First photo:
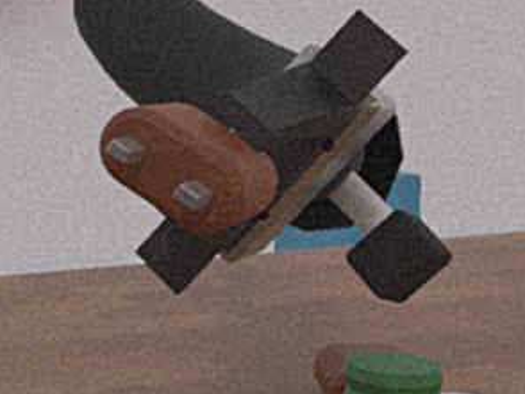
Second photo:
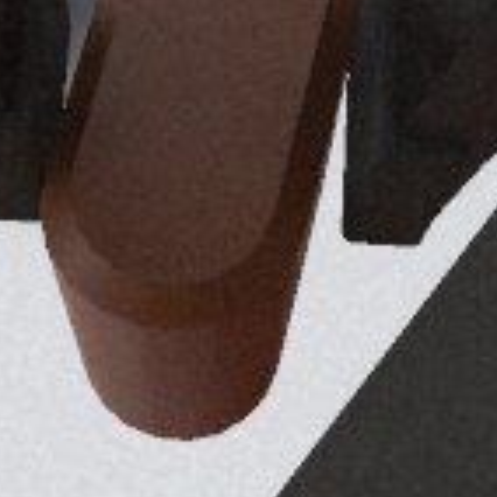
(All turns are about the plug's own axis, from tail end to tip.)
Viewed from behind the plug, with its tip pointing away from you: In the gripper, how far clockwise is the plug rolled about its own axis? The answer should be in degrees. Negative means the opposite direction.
10.7
